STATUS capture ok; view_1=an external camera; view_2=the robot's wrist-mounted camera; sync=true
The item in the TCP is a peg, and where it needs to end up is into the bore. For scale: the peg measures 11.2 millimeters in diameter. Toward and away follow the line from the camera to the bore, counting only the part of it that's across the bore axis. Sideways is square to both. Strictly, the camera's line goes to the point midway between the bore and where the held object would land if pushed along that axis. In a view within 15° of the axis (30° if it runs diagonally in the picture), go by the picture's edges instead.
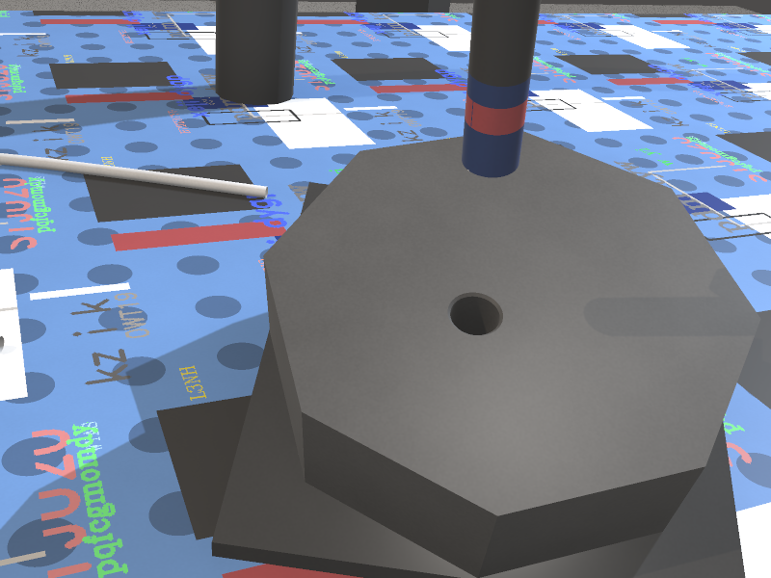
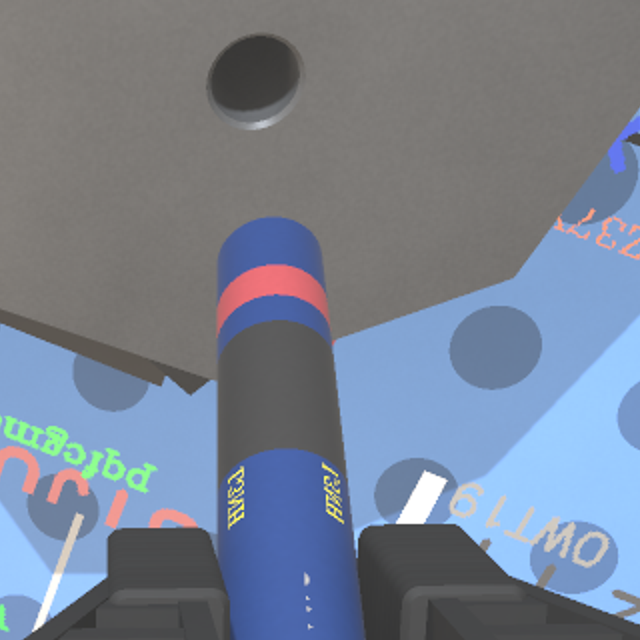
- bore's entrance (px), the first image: (475, 313)
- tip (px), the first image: (490, 160)
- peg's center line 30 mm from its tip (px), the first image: (505, 16)
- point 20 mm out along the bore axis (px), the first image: (487, 255)
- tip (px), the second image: (269, 264)
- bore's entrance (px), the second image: (255, 82)
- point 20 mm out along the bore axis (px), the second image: (274, 154)
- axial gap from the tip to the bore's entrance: 44.3 mm
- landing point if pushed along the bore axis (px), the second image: (228, 86)
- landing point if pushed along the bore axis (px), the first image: (464, 304)

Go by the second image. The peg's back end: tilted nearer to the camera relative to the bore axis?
yes

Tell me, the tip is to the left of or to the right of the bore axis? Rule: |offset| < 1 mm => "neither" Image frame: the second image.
left

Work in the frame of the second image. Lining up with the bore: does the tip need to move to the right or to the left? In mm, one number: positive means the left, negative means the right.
-3.5

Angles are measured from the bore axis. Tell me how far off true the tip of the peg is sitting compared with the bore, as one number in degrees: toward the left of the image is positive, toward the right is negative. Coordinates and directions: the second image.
-4.8°
